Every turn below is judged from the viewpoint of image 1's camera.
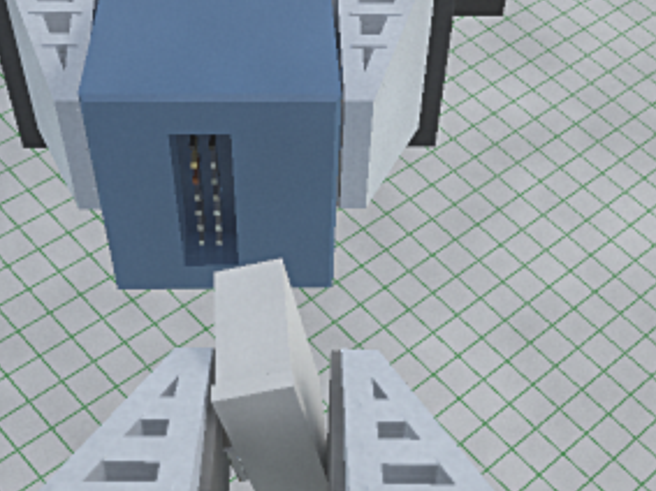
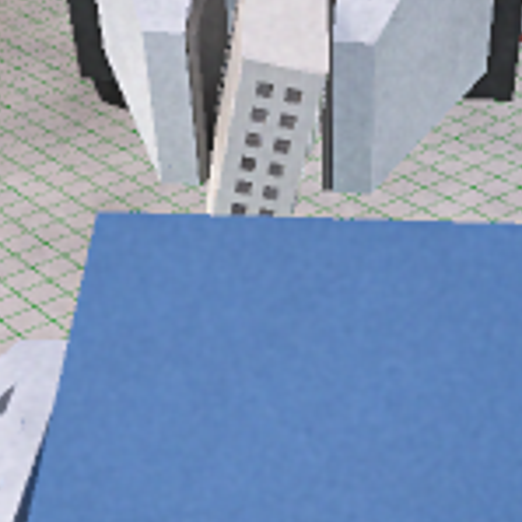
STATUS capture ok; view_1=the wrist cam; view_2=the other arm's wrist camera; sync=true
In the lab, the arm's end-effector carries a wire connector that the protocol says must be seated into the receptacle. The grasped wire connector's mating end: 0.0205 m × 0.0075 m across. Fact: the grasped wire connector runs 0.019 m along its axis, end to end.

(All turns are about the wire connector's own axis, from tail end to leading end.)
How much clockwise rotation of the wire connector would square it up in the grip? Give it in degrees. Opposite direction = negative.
12.8

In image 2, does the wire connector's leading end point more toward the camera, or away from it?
Toward

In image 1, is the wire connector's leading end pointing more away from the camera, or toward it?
Away
